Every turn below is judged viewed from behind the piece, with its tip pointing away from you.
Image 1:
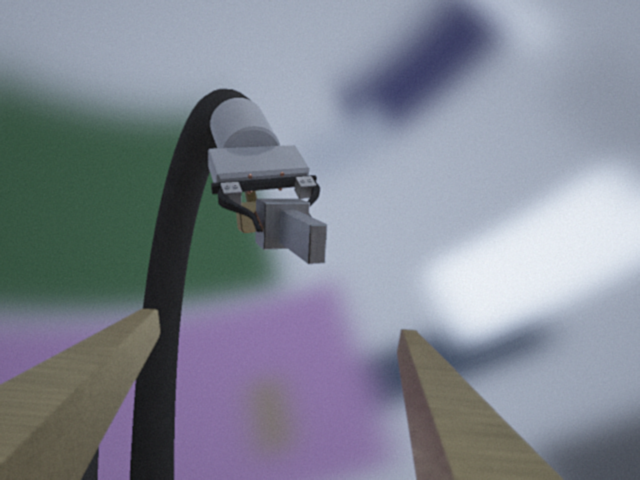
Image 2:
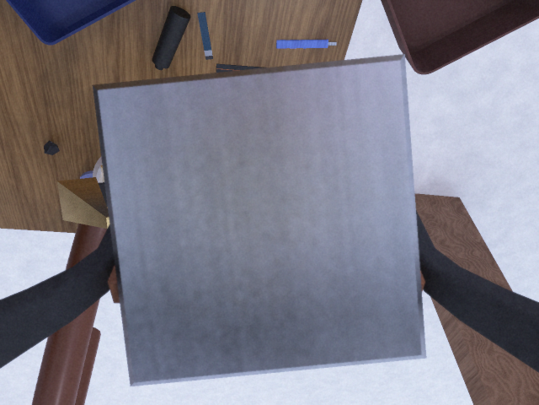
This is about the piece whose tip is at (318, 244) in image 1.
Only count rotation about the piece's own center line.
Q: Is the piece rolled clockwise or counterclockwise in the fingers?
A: counterclockwise
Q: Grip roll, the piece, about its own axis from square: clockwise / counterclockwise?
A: counterclockwise
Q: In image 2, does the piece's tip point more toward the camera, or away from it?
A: away
